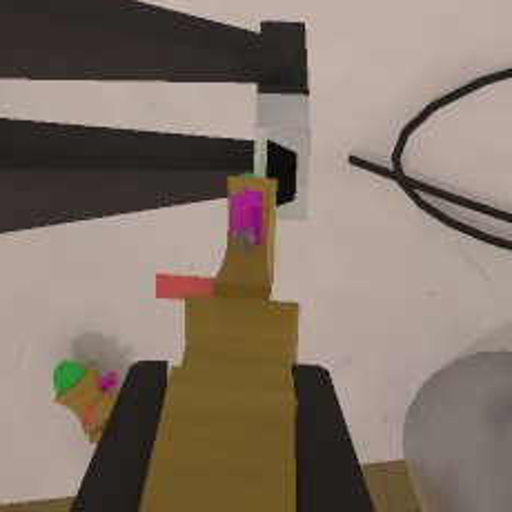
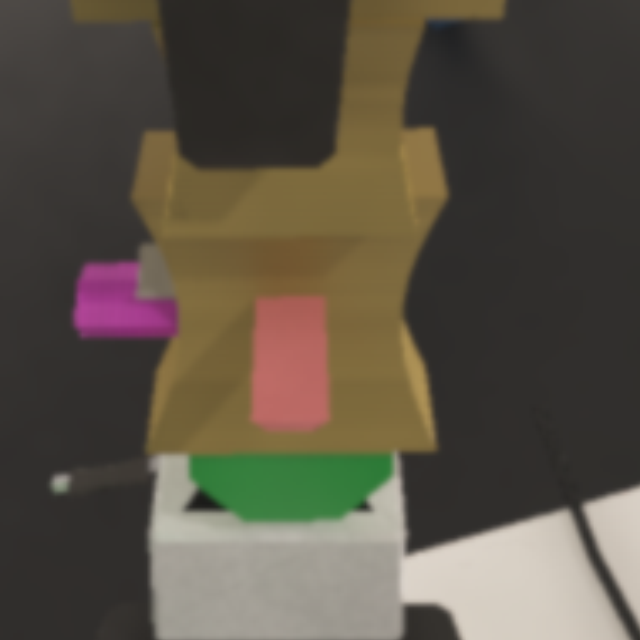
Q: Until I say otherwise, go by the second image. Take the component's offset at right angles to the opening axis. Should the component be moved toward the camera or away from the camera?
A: away from the camera
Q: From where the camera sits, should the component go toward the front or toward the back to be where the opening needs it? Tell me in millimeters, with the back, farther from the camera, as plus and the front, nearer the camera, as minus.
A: +4 mm
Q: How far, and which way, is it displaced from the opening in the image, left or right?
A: 1 mm right
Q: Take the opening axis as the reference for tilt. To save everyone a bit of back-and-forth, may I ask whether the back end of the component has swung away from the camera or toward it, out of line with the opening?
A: Toward
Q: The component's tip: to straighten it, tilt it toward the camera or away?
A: Toward, by 1.7°.
